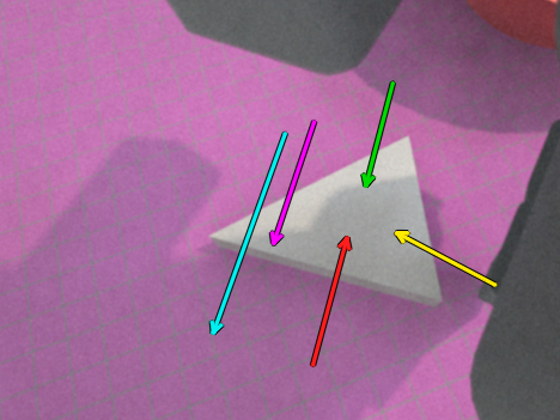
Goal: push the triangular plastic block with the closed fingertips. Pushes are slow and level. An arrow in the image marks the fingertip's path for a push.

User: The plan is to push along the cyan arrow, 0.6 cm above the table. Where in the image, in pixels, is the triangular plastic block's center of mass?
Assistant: (352, 225)

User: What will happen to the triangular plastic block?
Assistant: It slides, and turns counterclockwise by about 30° (seen from above).
